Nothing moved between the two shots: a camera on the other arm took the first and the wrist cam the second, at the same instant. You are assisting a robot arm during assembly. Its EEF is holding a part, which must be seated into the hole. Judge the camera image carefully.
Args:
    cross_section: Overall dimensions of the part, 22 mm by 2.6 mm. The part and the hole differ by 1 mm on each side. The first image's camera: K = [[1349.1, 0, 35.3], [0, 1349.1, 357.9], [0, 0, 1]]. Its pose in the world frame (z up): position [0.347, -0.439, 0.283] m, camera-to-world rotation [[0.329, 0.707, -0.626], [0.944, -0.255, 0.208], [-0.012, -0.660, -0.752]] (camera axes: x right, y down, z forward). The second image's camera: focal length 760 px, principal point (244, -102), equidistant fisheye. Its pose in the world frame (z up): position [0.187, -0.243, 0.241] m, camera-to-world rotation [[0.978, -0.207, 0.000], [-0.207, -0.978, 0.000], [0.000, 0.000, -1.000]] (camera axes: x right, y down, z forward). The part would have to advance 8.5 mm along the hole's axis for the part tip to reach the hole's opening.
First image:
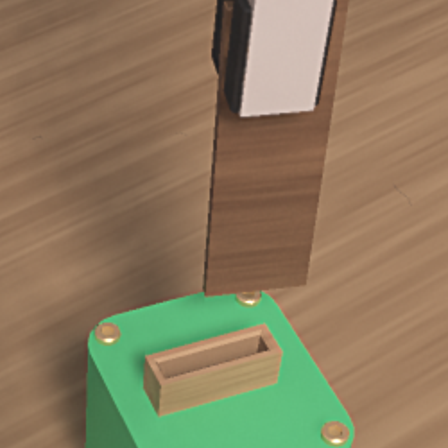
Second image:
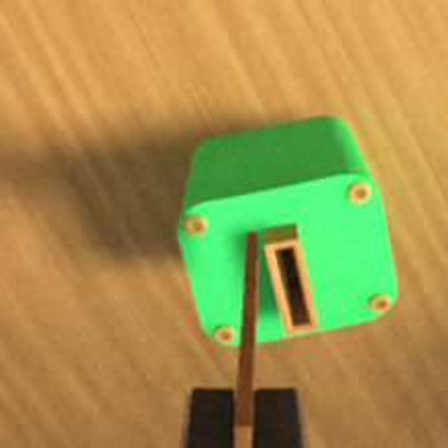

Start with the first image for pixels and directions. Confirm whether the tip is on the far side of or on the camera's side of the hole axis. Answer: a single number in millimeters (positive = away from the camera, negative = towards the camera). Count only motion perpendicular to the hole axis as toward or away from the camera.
12.9

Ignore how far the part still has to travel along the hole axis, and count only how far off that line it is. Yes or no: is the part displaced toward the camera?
No

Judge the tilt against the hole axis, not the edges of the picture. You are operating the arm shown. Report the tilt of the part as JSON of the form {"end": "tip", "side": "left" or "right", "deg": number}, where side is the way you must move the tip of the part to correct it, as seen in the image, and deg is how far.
{"end": "tip", "side": "left", "deg": 2}

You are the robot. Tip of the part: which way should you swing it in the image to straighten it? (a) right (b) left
b

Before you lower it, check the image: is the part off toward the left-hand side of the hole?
No

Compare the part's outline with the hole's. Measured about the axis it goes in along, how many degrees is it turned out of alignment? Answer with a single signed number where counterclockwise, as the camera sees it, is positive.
-12 degrees

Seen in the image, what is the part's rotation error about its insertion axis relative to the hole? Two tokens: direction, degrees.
clockwise 12

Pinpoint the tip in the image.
(254, 287)

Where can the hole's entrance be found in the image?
(214, 354)

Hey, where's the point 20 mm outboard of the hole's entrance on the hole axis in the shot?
(222, 288)

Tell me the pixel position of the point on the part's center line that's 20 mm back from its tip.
(262, 217)

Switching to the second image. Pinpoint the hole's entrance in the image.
(292, 289)

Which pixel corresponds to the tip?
(252, 270)

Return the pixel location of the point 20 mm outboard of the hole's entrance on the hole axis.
(297, 329)

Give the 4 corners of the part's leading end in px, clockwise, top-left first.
(246, 230), (258, 230), (257, 308), (246, 308)

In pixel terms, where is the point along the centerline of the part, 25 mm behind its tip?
(249, 326)

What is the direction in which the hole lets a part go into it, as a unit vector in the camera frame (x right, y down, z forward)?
[0.00, 0.00, 1.00]

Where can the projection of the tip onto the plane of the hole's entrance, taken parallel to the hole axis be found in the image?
(252, 255)

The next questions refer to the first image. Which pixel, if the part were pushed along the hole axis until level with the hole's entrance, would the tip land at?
(250, 314)

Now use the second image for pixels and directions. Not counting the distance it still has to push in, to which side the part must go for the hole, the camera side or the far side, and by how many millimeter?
To the far side, 11.0 mm.
